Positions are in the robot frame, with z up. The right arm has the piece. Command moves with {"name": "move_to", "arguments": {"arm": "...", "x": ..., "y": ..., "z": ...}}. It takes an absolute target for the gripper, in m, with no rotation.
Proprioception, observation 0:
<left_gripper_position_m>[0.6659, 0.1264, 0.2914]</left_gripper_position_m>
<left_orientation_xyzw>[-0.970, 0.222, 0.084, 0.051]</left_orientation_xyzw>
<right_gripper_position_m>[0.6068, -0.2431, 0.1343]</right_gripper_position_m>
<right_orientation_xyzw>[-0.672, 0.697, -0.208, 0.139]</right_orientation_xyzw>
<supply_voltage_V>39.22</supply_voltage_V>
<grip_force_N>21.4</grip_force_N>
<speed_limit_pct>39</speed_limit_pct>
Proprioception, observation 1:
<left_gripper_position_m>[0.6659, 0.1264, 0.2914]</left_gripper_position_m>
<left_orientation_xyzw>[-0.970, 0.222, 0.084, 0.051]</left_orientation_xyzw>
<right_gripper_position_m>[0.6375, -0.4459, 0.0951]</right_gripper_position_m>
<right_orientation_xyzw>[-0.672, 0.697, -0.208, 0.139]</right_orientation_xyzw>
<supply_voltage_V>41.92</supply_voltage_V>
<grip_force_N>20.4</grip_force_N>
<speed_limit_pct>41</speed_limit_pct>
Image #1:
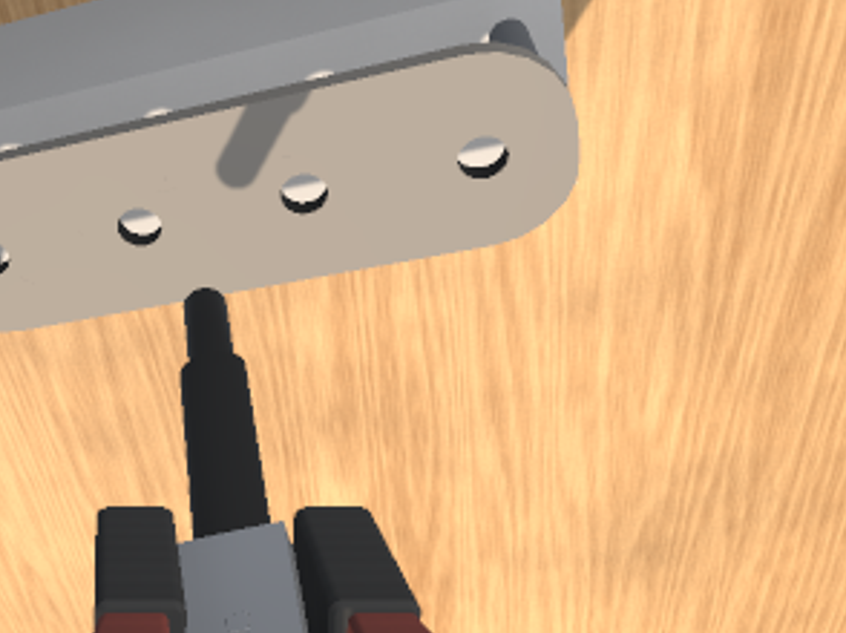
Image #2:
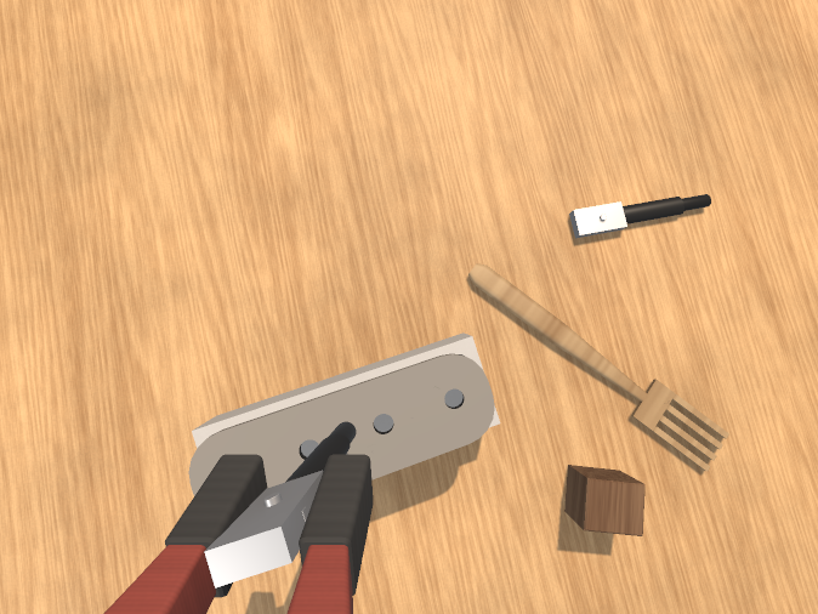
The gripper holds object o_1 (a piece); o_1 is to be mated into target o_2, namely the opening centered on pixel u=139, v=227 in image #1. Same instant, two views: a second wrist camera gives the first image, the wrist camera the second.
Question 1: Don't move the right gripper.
{"name": "move_to", "arguments": {"arm": "right", "x": 0.6375, "y": -0.4459, "z": 0.0951}}
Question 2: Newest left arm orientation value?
[-0.970, 0.222, 0.084, 0.051]
